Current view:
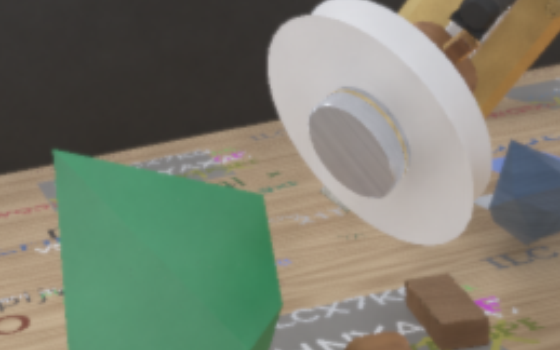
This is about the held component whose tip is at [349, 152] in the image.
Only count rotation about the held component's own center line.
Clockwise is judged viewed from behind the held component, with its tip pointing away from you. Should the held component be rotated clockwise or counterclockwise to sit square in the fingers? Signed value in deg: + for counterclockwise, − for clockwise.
-14

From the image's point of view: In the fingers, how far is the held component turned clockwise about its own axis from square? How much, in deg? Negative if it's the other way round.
14
